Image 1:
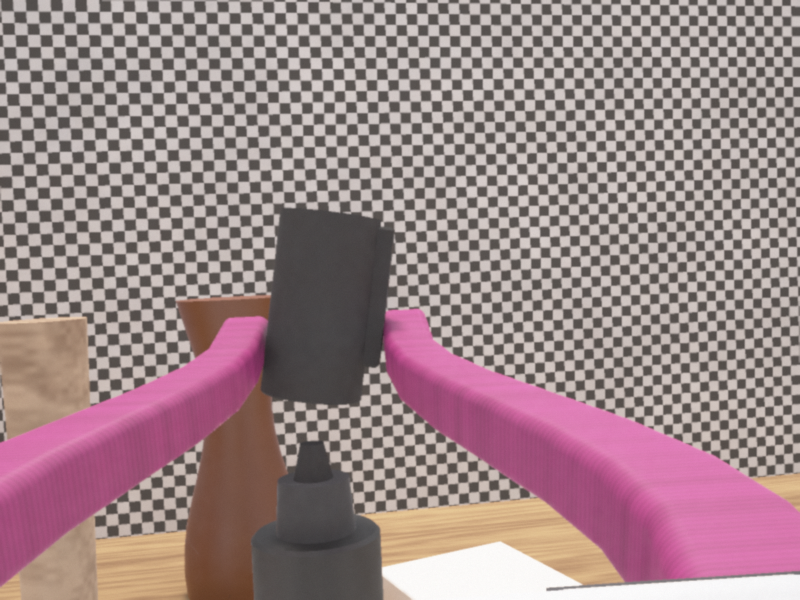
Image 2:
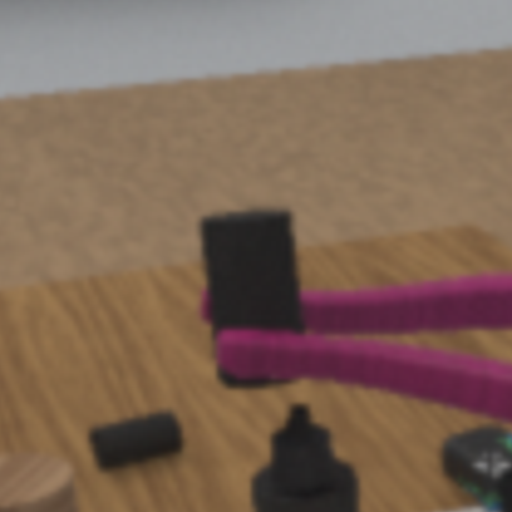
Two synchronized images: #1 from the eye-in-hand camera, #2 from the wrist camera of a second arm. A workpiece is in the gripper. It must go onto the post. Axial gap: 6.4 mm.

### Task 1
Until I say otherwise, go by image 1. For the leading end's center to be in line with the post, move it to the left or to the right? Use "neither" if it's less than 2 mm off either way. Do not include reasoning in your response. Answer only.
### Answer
neither

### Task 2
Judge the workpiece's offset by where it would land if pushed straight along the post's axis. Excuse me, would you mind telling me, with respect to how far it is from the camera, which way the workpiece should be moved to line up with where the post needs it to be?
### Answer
Nearer the camera

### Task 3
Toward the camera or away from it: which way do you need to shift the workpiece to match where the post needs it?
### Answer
Toward
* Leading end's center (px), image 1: [311, 395]
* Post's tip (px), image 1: [311, 443]
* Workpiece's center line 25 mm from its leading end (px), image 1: [328, 240]
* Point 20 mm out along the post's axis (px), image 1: [305, 313]
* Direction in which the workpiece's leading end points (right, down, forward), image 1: [-0.11, 0.99, 0.03]
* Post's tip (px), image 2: [298, 407]
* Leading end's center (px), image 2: [264, 378]
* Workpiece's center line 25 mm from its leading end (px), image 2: [247, 239]
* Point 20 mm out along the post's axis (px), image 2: [290, 302]
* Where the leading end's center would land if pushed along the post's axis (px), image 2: [267, 411]
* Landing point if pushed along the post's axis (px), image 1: [313, 435]
